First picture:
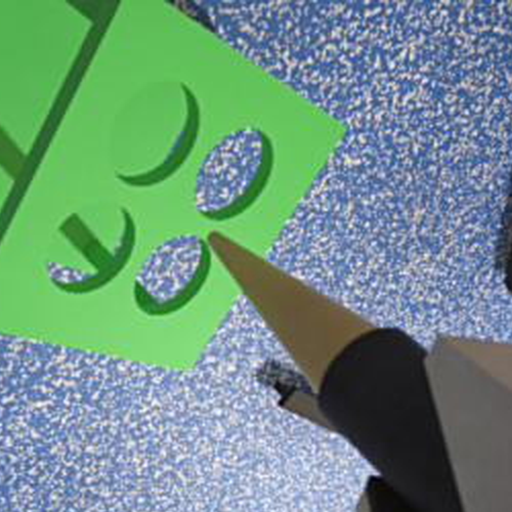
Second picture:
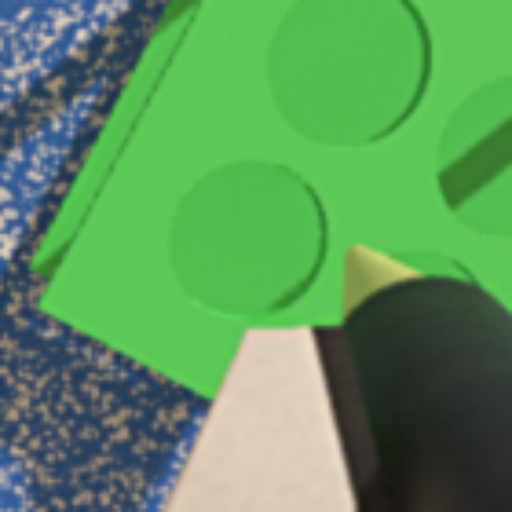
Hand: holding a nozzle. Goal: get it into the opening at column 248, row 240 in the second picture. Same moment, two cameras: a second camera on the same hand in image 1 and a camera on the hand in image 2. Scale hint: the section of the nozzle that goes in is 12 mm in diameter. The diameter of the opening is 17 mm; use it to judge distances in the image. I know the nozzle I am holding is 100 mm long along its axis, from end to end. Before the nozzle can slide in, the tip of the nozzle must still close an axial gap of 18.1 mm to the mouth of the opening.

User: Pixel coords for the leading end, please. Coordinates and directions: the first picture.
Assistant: (213, 237)

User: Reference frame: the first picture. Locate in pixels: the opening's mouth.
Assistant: (154, 135)

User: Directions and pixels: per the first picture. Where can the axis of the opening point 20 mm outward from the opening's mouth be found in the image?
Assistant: (229, 199)

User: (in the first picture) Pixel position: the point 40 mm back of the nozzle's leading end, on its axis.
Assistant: (373, 384)

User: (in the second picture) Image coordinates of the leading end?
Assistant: (357, 257)

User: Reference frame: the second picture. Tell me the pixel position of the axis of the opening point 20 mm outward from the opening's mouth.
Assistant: (282, 261)

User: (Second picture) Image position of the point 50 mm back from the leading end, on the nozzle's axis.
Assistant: (453, 422)

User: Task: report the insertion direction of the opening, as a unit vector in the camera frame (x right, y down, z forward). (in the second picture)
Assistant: [0.02, -0.27, 0.96]

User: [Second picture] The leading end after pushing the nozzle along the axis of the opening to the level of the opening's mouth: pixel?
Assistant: (318, 239)

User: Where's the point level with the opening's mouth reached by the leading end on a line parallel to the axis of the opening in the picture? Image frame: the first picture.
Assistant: (149, 180)

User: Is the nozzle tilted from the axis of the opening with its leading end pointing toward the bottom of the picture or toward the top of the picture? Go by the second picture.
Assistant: Up

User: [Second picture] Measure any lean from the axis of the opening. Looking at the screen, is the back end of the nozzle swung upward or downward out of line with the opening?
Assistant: downward

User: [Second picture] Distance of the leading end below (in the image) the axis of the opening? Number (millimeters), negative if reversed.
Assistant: -0.2

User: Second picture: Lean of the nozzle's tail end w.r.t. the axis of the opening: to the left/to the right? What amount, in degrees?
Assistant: Left, 5°

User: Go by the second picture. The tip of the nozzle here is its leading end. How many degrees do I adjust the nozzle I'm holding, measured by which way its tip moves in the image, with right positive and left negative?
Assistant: -5°
